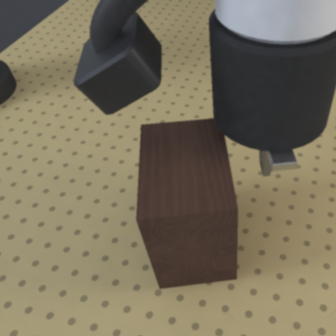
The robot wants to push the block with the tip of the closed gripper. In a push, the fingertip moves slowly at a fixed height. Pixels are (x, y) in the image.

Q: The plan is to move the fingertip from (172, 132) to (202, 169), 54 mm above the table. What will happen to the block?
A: It slides, and turns clockwise by about 15° (seen from above).
